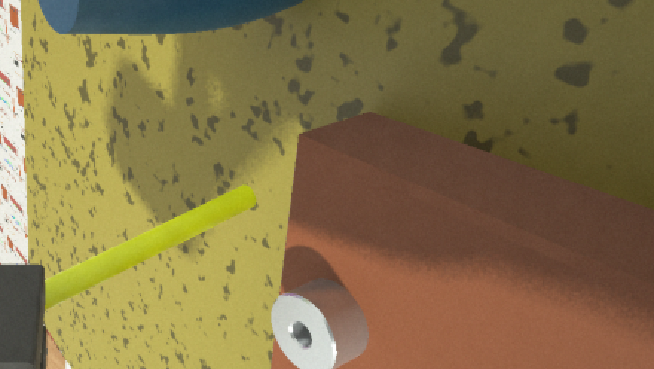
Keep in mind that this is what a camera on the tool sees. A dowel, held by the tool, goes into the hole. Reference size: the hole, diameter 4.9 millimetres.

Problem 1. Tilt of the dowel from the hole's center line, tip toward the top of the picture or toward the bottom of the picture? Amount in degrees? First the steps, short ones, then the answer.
Tip at [247, 196]
30 mm back along its center line: [106, 265]
If it were straight, that would be at [102, 248]
The difference has a component of 15.8 px toward the bottom of the picture
At about 6.21 px/mm, that's 15.8 / 6.21 = 2.5 mm
Its tail end leans asin(2.5 / 30) = 5° that way, so its tip points toward the top of the picture
Final answer: Up, 5 degrees
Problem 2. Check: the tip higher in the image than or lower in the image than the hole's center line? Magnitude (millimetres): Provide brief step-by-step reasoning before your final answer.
Tip at [247, 196], hole at [300, 334]
Gap along the axis ≈ 3.7 mm
Pushed straight in, it lands at [263, 190]
Its miss has a component of 147.1 px toward the top of the picture
Scale that way ≈ 5.51 px/mm
Offset = 147.1 / 5.51 = 26.7 mm
Final answer: Higher, 26.7 mm
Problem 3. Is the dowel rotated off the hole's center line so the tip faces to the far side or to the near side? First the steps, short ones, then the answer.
Tip at [247, 196]
30 mm back along its center line: [106, 265]
If it were straight, that would be at [102, 248]
The difference has a component of 3.8 px to the far side
At about 2.55 px/mm, that's 3.8 / 2.55 = 1.5 mm
Its tail end leans asin(1.5 / 30) = 3° that way, so its tip points to the near side
Final answer: Near side
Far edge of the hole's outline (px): [292, 336]
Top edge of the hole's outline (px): [294, 322]
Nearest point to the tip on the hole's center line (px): [285, 342]
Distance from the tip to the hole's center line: 28.0 mm
